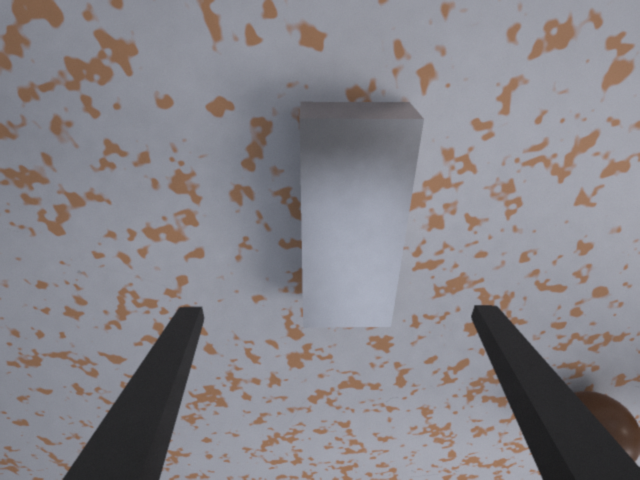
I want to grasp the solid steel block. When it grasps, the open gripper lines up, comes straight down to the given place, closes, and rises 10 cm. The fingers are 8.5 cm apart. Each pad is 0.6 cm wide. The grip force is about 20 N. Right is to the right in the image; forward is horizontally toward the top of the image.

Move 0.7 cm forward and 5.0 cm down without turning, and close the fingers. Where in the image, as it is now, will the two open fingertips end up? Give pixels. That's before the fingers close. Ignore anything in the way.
(228, 213) and (433, 213)

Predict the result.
It's held firmly, and lifts cleanly.
